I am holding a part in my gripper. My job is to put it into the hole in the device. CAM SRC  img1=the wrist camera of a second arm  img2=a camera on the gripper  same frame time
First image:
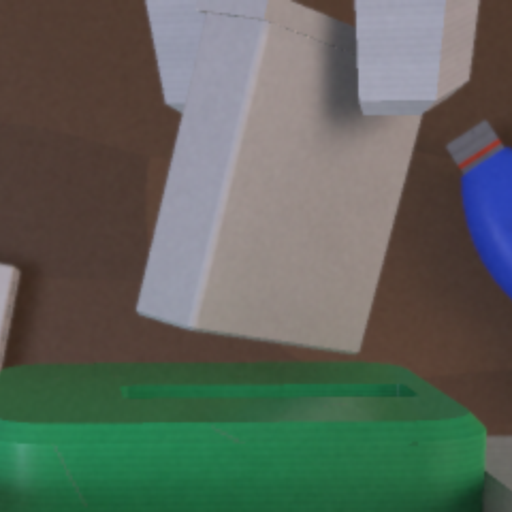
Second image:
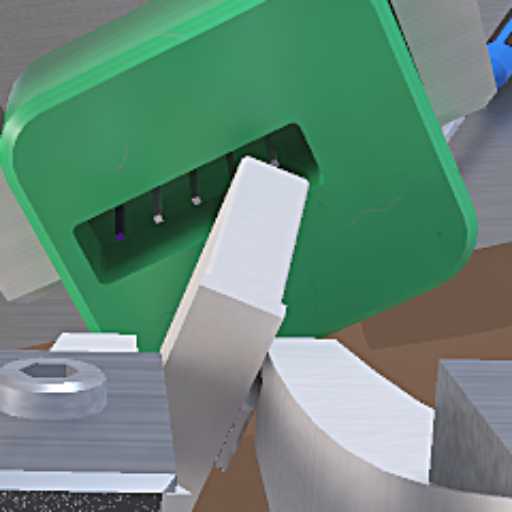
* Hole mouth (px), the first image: (267, 390)
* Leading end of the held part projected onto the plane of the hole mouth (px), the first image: (251, 380)
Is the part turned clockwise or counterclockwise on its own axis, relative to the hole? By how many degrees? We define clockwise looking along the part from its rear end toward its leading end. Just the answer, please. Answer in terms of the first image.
Counterclockwise, 44°
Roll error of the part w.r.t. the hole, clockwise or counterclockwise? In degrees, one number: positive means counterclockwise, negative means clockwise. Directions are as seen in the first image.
44
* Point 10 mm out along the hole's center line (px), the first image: (269, 270)
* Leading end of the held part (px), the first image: (251, 335)
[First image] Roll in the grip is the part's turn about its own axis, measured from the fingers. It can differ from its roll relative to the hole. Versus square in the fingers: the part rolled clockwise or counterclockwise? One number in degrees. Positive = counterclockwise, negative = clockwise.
-17
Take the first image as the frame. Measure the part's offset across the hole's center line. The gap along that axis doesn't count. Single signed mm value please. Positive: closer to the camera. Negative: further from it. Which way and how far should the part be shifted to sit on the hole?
6
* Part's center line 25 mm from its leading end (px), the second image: (189, 411)
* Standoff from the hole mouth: 4 mm
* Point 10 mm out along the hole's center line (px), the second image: (202, 243)
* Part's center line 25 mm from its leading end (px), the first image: (325, 44)
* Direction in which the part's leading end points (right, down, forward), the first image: [-0.23, 0.95, 0.19]
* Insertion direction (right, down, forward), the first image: [0.00, 0.97, 0.22]
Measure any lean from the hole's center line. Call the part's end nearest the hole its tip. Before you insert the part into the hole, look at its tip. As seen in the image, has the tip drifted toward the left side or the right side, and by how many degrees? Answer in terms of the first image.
The left side, 13 degrees
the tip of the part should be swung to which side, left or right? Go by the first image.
right
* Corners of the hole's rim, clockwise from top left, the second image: (69, 228), (297, 119), (326, 183), (102, 287)
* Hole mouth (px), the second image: (197, 205)
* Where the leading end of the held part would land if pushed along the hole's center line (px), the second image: (229, 255)
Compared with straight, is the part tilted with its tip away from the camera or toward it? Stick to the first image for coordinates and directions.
It's tilted with its tip toward the camera.
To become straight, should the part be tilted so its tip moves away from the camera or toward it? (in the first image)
It should be tilted so its tip moves away from the camera.
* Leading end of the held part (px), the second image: (231, 270)
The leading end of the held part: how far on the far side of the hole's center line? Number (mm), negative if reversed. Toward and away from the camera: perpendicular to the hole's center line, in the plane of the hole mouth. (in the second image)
6
